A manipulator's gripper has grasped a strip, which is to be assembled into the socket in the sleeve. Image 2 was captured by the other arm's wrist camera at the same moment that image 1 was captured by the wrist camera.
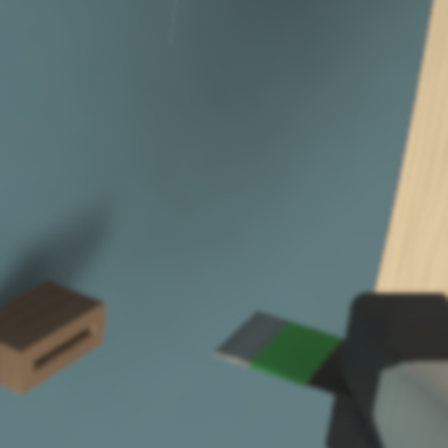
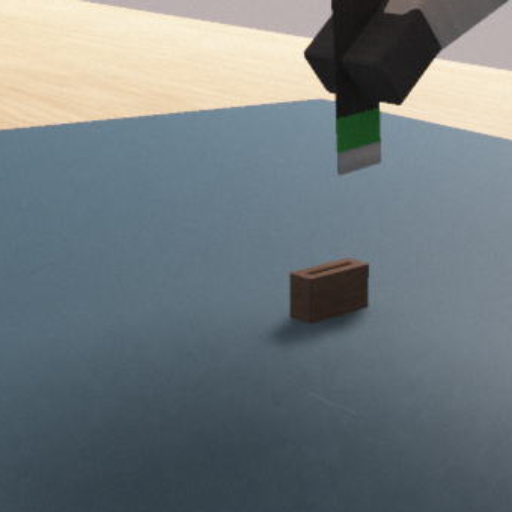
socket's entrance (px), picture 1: (65, 347)
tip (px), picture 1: (235, 332)
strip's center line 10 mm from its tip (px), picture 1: (324, 361)
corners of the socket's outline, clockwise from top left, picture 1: (35, 362), (93, 325), (93, 333), (35, 370)
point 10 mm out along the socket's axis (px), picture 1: (136, 378)
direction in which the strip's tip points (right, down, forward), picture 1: [-0.80, -0.28, 0.53]
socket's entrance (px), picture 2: (329, 268)
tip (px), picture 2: (359, 168)
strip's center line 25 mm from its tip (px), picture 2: (355, 25)
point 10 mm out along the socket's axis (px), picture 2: (330, 216)
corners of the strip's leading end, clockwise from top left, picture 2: (337, 175), (378, 162), (381, 162), (340, 175)
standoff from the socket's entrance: 20.5 mm
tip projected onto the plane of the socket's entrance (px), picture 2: (357, 280)
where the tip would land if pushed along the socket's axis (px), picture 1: (78, 271)

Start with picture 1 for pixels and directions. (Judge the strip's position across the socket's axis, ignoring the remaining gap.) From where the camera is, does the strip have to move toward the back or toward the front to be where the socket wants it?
back

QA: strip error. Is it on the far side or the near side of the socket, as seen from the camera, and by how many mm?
Near side, 3.7 mm

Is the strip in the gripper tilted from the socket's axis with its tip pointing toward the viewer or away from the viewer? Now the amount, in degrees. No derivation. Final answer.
toward, 4°

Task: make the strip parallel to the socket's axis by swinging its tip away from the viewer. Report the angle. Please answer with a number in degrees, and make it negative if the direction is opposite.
4

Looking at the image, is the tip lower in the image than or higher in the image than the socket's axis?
higher

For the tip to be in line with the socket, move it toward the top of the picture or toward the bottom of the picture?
down

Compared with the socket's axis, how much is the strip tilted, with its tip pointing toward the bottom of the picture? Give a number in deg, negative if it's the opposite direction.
3

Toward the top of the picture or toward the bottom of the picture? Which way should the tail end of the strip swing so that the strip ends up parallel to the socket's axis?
down

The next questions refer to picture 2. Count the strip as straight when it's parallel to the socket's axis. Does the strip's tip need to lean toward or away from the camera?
It needs to lean toward the camera.

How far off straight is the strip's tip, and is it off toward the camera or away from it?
4°, away from the camera
